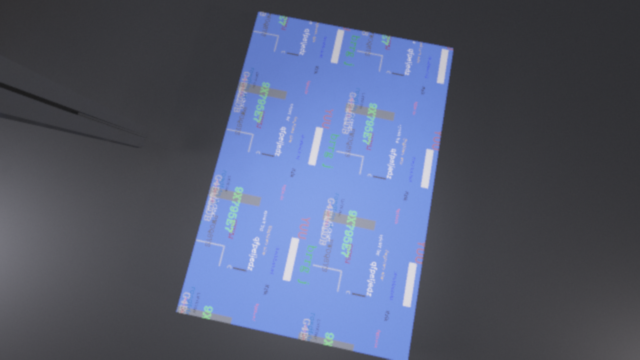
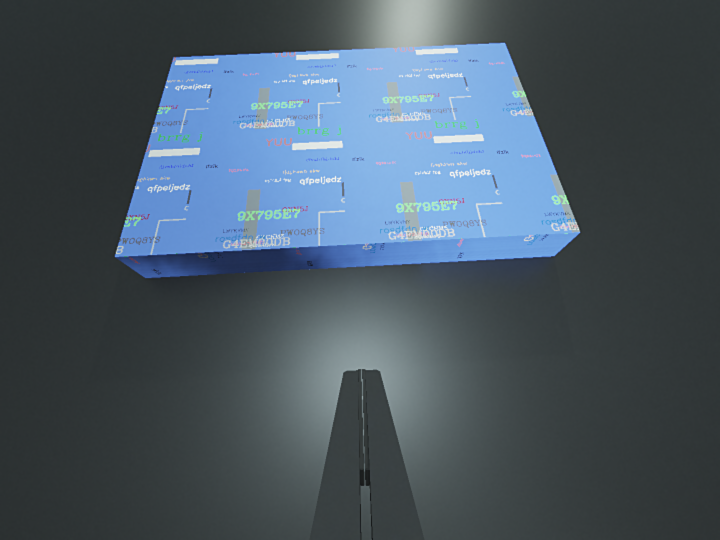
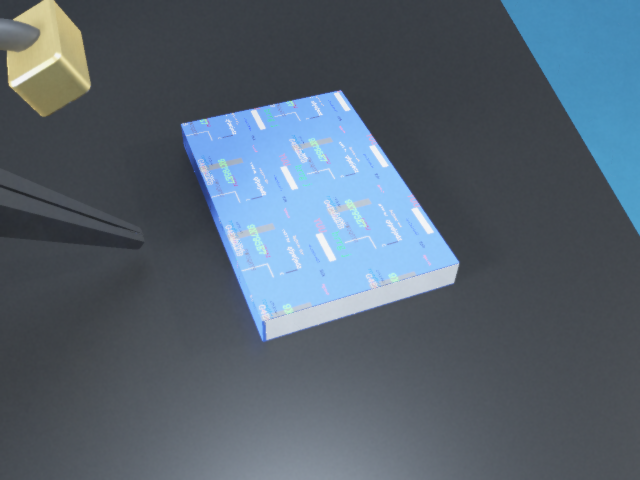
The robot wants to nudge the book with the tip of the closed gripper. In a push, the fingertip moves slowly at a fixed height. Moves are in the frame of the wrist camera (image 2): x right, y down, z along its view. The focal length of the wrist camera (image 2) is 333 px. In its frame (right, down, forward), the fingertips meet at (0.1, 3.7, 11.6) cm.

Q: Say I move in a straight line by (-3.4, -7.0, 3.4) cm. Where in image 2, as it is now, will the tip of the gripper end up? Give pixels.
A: (284, 195)

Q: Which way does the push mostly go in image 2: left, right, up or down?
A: up

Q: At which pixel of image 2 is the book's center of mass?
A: (345, 147)

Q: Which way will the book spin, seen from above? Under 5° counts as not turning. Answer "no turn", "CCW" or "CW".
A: CW

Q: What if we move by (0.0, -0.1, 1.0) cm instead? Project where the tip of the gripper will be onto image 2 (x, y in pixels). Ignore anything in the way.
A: (361, 365)

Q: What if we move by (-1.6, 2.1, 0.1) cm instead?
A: (317, 434)
